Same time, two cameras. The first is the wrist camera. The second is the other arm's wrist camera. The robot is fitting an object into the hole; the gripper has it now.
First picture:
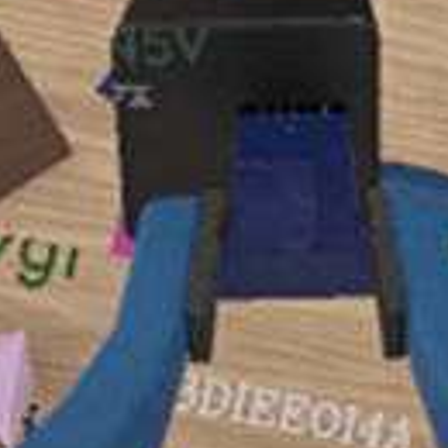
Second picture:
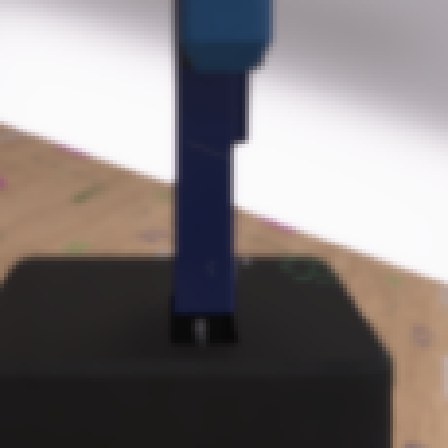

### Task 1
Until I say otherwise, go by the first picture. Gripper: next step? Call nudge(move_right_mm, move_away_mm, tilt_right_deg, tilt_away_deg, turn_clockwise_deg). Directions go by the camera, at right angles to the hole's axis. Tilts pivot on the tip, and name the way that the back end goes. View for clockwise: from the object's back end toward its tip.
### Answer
nudge(0.0, 0.0, 0, 0, 0)

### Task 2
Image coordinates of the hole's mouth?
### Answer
(293, 121)

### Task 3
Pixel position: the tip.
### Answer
(294, 130)

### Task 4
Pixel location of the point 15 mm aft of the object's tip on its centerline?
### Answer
(295, 204)

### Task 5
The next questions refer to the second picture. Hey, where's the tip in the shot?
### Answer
(201, 292)

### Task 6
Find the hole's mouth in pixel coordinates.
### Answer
(201, 317)

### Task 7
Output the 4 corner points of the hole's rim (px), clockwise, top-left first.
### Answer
(169, 294), (228, 294), (239, 344), (169, 344)

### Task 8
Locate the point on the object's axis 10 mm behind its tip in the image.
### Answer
(202, 167)

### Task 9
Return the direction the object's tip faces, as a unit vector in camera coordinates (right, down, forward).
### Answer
[0.00, 0.99, 0.10]

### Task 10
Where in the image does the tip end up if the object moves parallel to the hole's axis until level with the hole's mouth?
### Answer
(201, 317)

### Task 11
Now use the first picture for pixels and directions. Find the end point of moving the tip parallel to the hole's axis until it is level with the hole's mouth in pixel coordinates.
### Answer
(293, 121)
